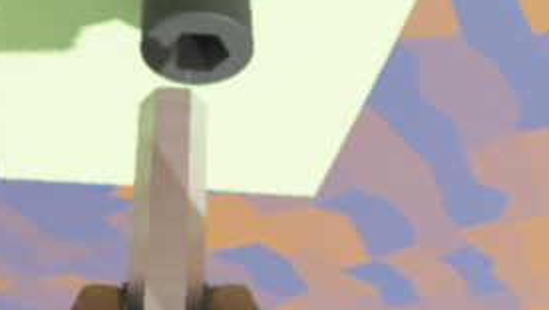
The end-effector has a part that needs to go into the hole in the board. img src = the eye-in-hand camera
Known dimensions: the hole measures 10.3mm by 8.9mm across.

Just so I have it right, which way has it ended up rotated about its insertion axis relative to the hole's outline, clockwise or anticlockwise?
Anticlockwise

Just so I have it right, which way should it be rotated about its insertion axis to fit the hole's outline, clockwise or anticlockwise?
Clockwise

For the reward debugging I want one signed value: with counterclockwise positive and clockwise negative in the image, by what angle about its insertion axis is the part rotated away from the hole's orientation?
5°

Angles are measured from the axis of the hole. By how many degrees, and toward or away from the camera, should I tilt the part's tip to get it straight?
5 degrees, away from the camera.

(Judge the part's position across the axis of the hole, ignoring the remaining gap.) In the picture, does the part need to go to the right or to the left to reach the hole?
It needs to go to the right.

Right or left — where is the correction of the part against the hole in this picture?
Right

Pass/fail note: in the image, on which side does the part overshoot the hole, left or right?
Left
